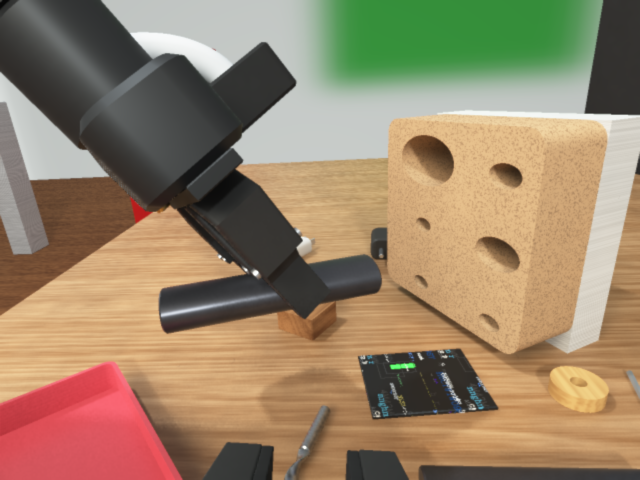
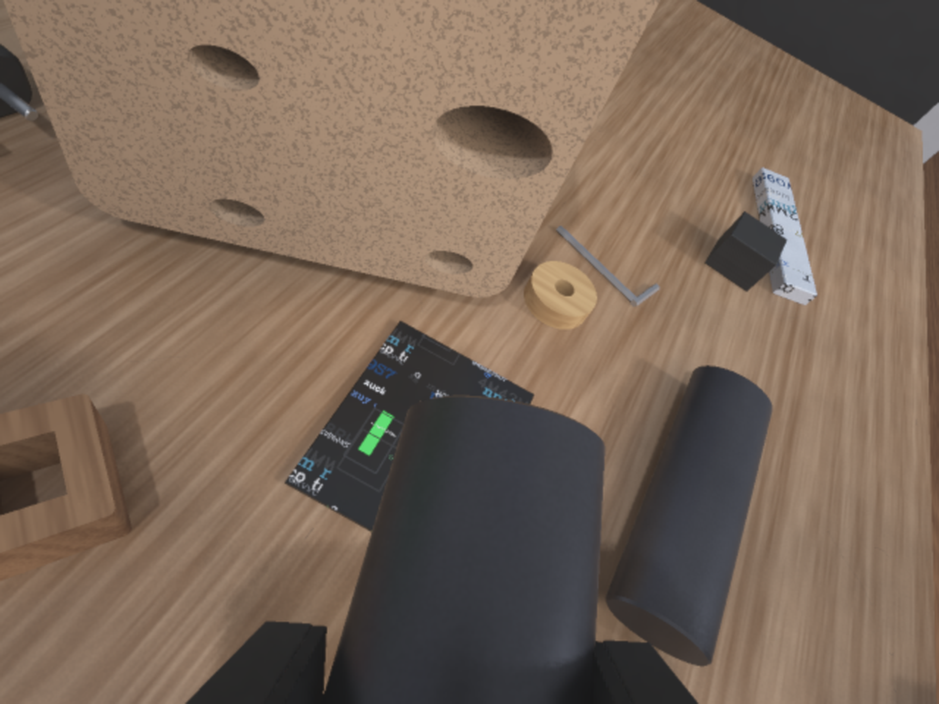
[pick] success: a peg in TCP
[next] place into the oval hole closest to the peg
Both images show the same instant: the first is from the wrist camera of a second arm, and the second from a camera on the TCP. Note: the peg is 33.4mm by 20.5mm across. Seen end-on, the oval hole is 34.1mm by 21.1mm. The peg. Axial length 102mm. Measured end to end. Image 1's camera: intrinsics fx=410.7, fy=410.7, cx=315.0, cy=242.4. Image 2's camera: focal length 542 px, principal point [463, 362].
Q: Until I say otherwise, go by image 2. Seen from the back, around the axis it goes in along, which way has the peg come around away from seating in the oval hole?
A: Counterclockwise

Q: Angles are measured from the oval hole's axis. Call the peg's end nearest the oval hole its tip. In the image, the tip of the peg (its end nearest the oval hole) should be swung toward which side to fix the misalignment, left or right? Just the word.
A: left

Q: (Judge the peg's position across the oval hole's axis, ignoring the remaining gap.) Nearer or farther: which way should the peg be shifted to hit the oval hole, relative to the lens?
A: Farther

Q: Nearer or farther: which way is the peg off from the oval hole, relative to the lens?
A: Nearer

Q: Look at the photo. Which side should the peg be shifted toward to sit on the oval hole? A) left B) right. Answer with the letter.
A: A

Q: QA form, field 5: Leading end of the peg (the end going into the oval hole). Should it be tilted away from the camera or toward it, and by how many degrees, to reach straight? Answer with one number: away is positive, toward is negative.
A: -2°
